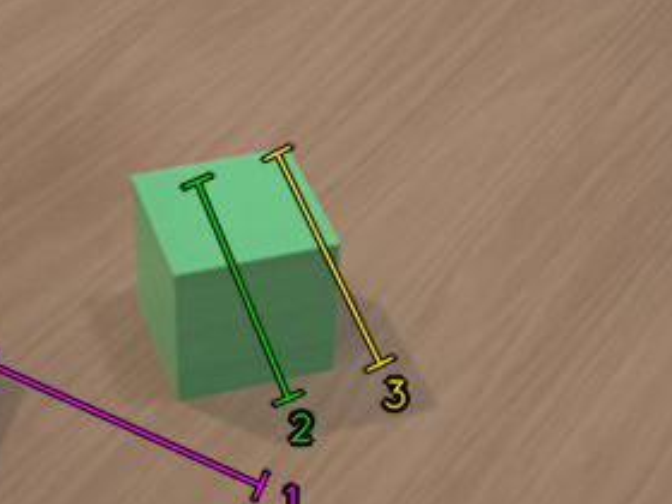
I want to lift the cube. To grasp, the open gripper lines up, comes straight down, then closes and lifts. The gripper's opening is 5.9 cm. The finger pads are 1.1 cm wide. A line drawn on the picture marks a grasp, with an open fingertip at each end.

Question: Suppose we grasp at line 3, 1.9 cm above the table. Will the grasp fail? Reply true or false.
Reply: false
